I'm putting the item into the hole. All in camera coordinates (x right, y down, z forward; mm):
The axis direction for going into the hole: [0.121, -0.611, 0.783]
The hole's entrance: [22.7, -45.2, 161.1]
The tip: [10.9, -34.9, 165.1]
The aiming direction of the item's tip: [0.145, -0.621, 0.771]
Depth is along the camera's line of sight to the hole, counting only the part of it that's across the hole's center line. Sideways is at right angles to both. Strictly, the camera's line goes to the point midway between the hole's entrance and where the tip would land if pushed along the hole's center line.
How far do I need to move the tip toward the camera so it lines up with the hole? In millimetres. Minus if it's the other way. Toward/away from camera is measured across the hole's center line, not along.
11
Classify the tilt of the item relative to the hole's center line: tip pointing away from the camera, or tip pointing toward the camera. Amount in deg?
Toward, 1°
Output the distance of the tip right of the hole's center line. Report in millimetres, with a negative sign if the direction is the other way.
-11
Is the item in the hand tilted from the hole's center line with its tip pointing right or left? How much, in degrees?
Right, 1°
